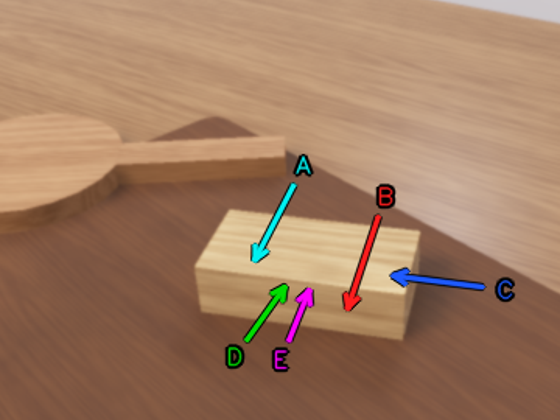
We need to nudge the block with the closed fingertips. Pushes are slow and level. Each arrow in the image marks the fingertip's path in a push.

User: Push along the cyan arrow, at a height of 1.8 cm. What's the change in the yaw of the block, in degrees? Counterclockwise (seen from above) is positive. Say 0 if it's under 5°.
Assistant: 31
